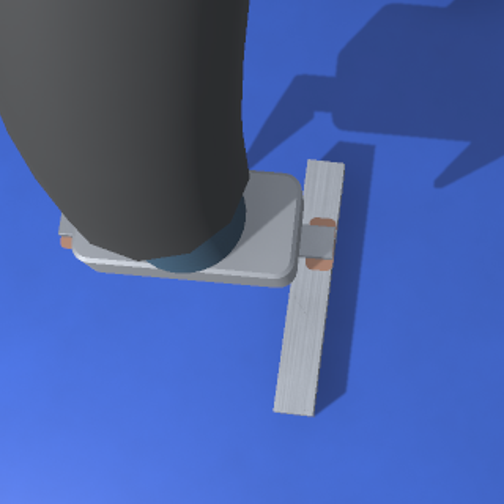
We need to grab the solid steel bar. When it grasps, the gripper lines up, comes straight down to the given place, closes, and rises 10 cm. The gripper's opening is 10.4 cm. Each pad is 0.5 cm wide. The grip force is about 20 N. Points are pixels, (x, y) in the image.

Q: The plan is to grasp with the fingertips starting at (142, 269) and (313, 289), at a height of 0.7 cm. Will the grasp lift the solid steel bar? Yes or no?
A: No
